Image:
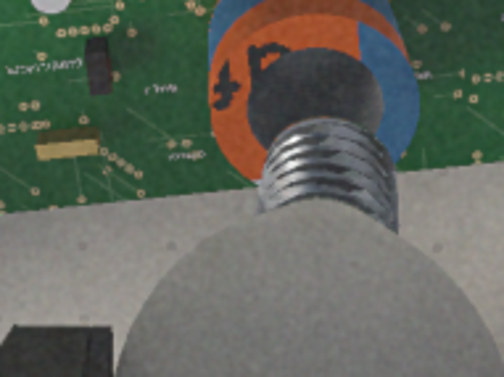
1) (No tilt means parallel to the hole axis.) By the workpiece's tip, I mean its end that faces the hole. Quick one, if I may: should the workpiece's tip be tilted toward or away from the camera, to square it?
Toward
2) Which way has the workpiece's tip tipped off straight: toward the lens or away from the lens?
Away from the lens, by 2°.
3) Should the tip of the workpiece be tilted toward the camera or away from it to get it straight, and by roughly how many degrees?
Toward the camera, 2°
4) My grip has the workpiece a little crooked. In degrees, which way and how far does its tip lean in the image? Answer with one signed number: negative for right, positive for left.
-9°
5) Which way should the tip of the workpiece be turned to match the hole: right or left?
Left
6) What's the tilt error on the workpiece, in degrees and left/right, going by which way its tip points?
9° right
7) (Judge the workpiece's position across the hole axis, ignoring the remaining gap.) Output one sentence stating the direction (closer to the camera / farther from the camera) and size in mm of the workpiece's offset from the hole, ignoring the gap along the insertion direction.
The workpiece is 1 mm farther from the camera.
